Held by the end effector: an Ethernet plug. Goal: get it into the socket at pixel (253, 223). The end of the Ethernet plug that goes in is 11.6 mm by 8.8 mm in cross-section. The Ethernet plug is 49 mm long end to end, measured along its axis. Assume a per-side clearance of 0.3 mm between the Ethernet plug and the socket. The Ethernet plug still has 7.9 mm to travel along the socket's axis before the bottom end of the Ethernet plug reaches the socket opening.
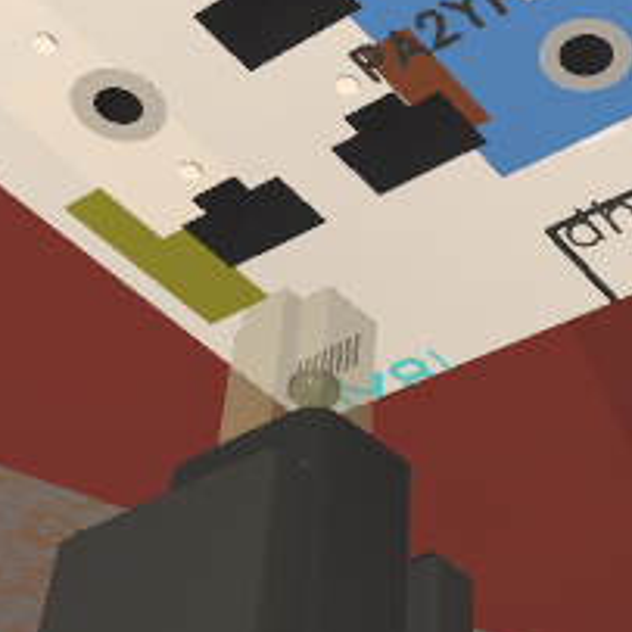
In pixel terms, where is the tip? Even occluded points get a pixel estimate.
(305, 326)

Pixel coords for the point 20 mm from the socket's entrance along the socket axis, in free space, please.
(216, 398)

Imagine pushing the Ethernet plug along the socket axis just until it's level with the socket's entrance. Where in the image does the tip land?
(316, 262)

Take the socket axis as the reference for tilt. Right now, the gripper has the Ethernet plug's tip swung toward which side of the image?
Left

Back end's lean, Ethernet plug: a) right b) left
a

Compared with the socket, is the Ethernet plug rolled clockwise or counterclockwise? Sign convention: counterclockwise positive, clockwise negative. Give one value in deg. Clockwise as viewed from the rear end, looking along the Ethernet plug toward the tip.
1

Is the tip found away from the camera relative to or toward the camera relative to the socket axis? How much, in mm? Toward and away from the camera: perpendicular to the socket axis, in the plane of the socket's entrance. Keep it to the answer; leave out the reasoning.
Away, 3.8 mm

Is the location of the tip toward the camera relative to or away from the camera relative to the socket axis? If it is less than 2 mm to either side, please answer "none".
Away

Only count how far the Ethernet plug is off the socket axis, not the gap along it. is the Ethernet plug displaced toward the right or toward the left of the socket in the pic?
toward the right

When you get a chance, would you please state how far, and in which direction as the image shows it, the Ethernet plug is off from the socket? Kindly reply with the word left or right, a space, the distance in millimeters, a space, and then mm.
right 6.5 mm
